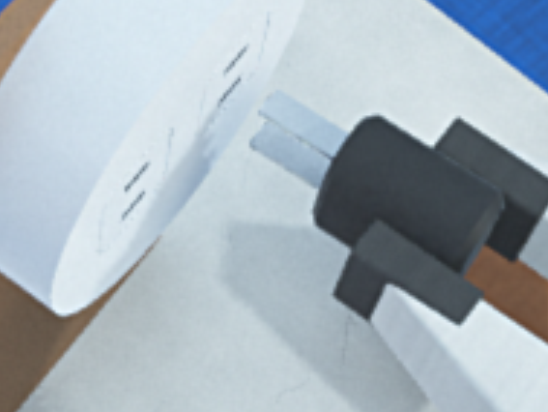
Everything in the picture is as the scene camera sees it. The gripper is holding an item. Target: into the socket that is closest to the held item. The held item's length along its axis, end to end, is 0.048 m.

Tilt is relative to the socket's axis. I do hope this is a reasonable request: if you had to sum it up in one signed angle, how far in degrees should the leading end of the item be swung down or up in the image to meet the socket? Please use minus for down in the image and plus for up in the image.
+2°

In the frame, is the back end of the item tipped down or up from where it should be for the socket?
up

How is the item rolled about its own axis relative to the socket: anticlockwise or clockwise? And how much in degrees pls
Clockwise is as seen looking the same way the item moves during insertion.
Clockwise, 4 deg

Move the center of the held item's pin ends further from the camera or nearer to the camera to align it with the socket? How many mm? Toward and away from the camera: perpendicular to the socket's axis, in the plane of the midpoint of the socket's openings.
Unclear from this view: probably between 8.0 mm nearer and 4.0 mm further. A closer look or another angle would help.

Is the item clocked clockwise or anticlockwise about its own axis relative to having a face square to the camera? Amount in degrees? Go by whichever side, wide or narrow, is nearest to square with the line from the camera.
Clockwise, 30 deg
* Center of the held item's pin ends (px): (261, 116)
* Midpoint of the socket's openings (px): (232, 75)
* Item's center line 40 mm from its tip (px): (438, 229)
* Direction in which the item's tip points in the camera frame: [-0.81, -0.52, 0.26]
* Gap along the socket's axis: 8.0 mm
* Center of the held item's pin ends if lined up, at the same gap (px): (266, 98)
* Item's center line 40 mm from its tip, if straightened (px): (433, 235)
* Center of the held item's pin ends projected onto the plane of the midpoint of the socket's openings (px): (228, 93)
